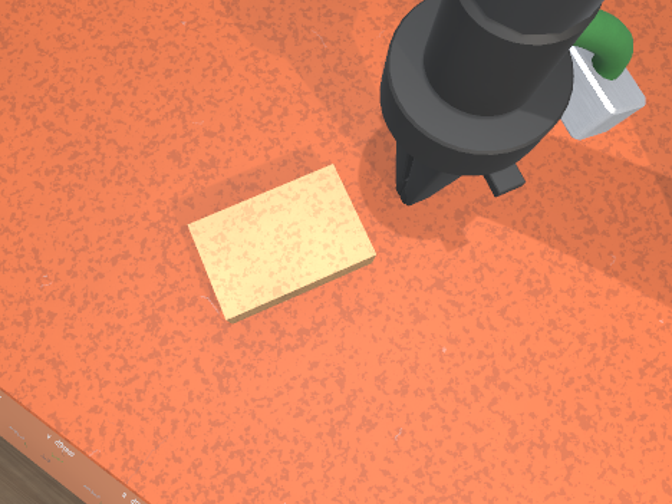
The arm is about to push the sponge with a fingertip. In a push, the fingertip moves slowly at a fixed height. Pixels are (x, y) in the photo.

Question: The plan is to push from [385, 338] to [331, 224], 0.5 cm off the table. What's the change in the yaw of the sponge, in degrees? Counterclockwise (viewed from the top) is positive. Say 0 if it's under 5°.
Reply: 34
